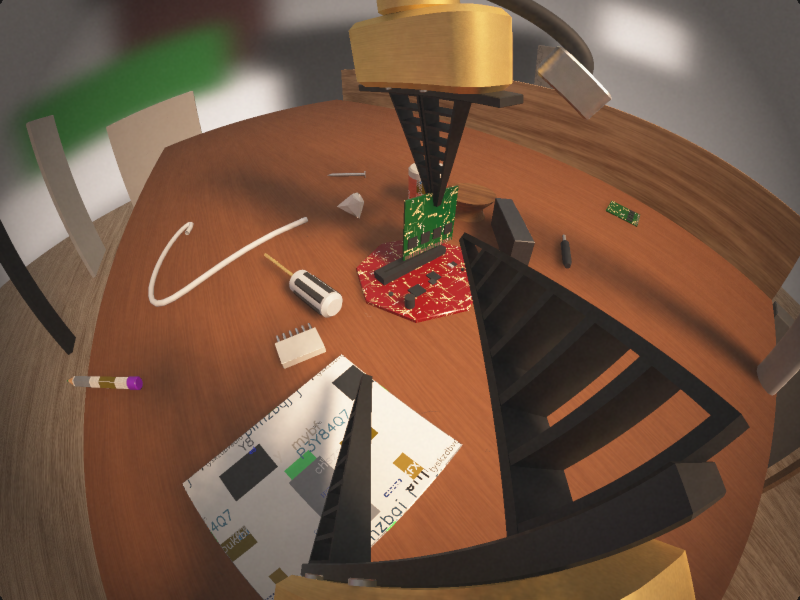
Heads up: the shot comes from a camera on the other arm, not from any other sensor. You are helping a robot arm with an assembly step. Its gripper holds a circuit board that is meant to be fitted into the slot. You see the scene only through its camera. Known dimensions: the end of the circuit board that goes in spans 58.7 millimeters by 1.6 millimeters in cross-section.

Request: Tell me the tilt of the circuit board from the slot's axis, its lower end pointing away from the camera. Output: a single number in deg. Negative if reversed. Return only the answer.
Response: -2
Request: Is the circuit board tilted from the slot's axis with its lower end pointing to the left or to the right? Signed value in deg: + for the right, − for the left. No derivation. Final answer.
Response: -1
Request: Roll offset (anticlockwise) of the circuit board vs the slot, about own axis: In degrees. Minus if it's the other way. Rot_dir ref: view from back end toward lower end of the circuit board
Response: 0
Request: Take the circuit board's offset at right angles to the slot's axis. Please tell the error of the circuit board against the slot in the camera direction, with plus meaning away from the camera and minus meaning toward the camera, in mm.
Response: +11.6 mm
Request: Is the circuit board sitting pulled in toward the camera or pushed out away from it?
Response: Pushed out away from the camera, 11.6 mm.
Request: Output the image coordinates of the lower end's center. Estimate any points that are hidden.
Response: (428, 249)
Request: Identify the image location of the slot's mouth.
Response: (411, 258)
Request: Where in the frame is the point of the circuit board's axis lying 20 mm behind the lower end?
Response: (430, 229)
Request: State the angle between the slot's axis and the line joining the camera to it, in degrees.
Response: 54°
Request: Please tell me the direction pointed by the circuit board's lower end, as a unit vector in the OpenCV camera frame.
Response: [-0.02, 0.74, 0.68]
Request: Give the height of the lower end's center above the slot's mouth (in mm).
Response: 2.2 mm
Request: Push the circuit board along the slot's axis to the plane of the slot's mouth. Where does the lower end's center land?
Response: (428, 251)
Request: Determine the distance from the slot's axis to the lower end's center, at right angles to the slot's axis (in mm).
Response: 18.3 mm
